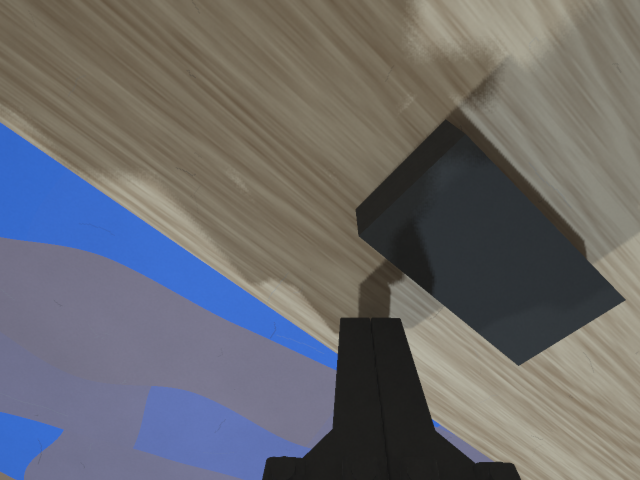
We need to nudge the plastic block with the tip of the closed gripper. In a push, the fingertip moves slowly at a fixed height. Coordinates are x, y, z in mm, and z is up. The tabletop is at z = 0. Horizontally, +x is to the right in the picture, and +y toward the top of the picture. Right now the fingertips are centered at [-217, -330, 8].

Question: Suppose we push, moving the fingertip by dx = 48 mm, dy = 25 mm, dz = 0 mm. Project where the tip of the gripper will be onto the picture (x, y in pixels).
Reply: [551, 276]

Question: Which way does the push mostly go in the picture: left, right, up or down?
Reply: right

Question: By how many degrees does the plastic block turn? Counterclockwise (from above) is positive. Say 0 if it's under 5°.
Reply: 46

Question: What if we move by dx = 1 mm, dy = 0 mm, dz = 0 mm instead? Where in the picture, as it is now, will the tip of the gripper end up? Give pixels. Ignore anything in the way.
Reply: [372, 340]

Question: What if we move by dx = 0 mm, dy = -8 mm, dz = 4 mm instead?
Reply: [368, 369]
